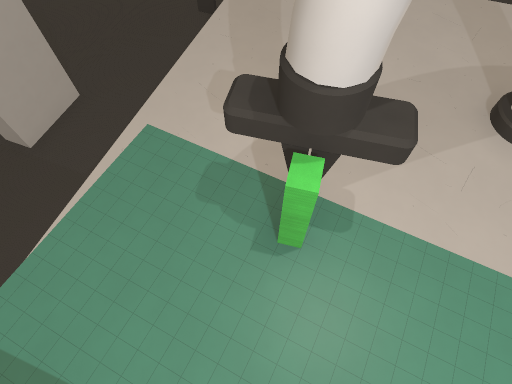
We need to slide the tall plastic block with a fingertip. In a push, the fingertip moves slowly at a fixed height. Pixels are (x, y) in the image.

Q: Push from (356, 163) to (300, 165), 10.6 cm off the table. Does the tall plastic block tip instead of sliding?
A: Yes
